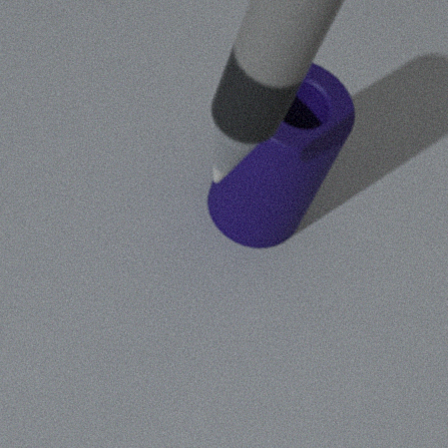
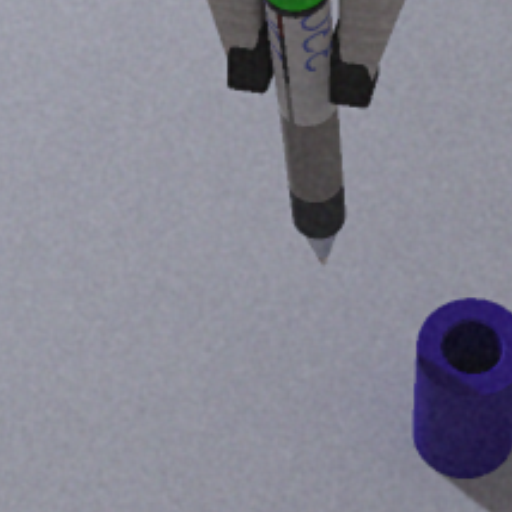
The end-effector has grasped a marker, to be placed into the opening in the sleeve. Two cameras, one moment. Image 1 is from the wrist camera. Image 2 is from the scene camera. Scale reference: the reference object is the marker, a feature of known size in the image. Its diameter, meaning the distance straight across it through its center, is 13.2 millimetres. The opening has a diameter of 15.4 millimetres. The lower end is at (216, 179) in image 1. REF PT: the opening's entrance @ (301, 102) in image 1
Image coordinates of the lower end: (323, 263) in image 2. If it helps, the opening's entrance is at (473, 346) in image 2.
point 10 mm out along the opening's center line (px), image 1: (312, 78)
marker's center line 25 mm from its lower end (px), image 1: (245, 113)
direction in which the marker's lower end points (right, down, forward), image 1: [-0.36, 0.43, 0.83]
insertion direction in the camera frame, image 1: [-0.32, 0.46, 0.83]
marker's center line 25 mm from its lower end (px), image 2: (319, 215)
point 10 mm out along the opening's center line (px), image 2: (475, 328)
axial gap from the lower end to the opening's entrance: 14.1 mm
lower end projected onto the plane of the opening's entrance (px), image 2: (325, 289)
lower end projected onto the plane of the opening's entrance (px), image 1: (205, 212)

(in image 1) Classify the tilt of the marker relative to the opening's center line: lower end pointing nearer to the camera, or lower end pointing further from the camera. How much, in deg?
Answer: further, 1°

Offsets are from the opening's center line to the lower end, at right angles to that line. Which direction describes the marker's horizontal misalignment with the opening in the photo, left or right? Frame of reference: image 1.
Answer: Left

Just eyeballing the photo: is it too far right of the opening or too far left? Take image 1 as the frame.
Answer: It's too far left.

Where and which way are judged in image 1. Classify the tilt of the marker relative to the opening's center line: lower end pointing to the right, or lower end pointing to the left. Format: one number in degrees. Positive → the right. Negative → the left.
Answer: -3

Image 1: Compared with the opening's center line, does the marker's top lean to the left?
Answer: no

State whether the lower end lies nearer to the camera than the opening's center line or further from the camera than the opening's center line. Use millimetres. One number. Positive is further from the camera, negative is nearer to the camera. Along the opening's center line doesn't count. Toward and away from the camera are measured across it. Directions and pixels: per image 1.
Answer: -40.9

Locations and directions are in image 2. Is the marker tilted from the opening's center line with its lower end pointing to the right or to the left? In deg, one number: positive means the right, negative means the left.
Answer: 1
